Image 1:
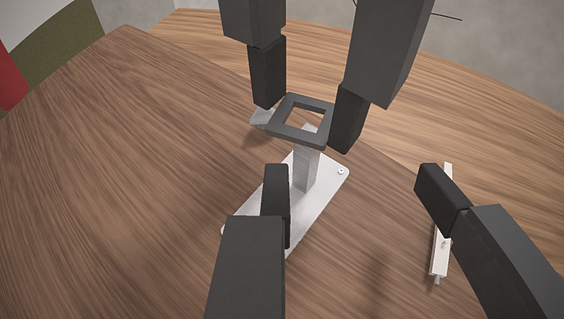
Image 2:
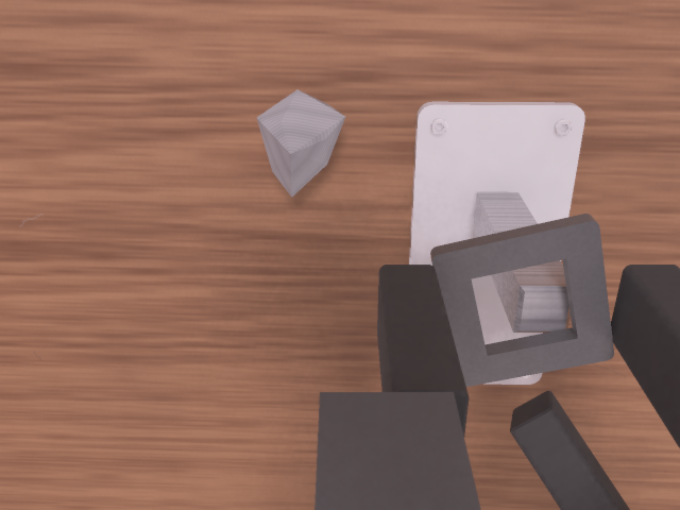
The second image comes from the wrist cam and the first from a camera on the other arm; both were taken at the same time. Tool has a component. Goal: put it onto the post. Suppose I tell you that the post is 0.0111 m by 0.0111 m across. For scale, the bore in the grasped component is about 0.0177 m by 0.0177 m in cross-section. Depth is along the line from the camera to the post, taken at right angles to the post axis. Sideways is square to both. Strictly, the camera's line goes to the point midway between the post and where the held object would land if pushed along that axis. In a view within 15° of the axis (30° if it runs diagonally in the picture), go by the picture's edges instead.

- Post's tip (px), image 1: (309, 132)
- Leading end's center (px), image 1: (304, 121)
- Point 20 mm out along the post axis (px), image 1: (311, 103)
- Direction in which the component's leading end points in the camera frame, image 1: [0.02, 0.60, 0.80]
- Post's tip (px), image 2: (545, 312)
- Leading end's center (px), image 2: (521, 299)
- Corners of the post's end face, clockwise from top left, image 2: (524, 292), (571, 292), (564, 331), (519, 331)
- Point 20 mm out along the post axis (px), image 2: (574, 372)
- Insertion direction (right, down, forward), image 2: [0.02, -0.45, 0.89]
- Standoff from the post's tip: 0.9 mm
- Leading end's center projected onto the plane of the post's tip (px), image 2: (520, 296)
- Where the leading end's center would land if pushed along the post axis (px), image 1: (304, 123)
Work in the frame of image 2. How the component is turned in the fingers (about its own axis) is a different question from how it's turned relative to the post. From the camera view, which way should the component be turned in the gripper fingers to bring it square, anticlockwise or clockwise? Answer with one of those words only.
clockwise
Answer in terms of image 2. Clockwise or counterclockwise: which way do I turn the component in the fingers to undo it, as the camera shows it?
clockwise
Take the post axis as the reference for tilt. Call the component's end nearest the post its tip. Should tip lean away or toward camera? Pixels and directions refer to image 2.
toward
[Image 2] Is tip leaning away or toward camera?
away
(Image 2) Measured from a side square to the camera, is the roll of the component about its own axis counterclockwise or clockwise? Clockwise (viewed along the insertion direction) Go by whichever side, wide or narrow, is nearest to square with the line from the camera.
Clockwise
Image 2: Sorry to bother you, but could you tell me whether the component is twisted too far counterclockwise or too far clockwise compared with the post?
Counterclockwise
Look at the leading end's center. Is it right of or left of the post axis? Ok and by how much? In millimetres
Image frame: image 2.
3.1 mm left
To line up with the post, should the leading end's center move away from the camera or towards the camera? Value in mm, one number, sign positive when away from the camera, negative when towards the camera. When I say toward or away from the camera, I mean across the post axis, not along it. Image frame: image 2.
5.7
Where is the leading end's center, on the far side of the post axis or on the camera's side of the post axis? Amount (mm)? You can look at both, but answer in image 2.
5.7 mm to the camera's side
